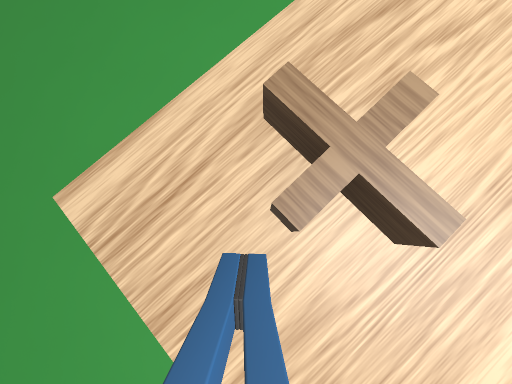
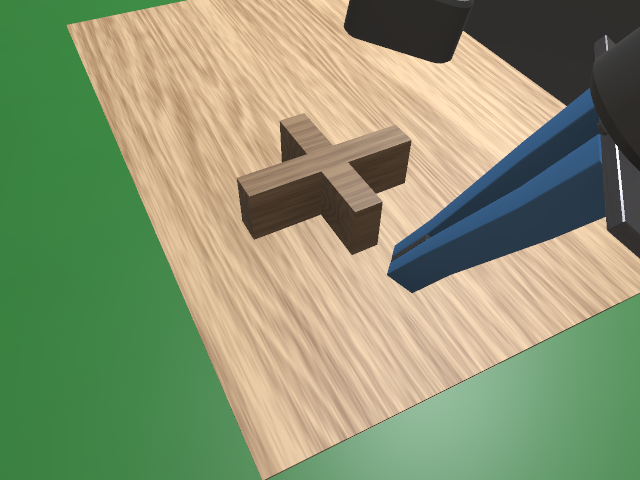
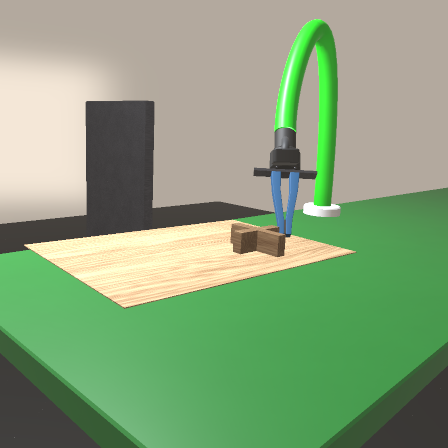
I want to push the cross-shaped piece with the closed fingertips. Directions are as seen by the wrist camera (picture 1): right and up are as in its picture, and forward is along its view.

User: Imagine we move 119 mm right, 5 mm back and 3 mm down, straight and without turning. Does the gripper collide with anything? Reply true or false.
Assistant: false
